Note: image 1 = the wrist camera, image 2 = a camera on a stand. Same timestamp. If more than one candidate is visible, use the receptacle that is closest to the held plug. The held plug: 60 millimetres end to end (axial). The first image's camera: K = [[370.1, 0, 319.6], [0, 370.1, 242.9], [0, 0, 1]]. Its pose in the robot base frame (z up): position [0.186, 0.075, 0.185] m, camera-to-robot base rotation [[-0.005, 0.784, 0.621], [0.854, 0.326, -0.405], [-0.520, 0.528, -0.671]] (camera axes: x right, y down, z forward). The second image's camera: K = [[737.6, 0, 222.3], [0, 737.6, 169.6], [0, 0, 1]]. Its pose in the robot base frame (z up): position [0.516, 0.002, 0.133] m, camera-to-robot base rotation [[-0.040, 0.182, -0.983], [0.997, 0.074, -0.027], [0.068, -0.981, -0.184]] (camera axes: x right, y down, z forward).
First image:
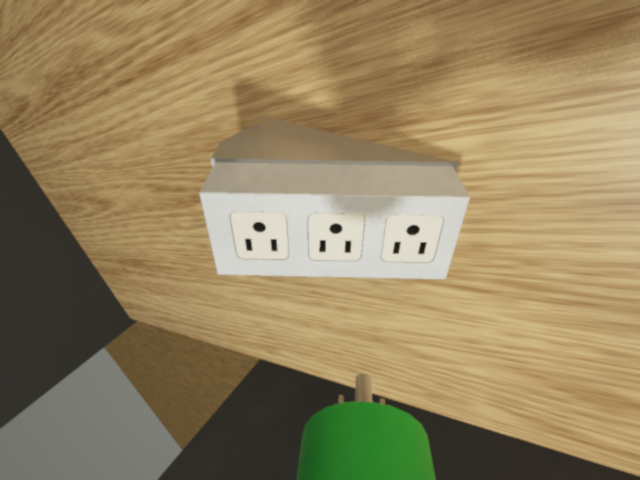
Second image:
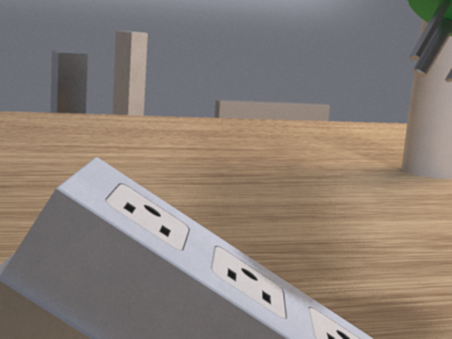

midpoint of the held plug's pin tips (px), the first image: (362, 391)
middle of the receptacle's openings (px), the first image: (335, 238)
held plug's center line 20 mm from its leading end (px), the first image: (363, 453)
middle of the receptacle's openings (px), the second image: (249, 280)
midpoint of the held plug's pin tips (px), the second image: (425, 71)
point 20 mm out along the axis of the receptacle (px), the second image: (286, 229)
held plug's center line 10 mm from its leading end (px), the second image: (442, 42)
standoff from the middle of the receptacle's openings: 0.0824 m
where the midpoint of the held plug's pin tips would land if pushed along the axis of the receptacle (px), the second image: (269, 289)
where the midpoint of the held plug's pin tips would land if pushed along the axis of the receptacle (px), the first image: (351, 232)
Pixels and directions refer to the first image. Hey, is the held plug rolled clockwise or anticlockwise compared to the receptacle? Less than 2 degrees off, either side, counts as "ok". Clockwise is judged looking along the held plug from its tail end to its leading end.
ok
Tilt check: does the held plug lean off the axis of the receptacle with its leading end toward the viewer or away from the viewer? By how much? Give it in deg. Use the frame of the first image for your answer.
away, 11.4 degrees
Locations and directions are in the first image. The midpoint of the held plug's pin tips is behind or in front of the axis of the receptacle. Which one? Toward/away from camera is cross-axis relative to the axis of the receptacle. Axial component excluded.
in front
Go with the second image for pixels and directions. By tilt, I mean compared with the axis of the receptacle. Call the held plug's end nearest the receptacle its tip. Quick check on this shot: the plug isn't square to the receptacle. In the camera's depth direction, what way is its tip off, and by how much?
Toward the camera, 10.3°
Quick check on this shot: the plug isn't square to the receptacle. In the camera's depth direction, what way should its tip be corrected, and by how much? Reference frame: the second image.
Away from the camera, 10.3°
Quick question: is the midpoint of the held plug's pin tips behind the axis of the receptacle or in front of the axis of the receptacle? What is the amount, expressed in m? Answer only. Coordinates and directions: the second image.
behind, 0.0052 m
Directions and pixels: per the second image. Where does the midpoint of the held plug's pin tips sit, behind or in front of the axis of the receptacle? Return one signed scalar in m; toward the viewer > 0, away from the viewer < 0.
-0.0052
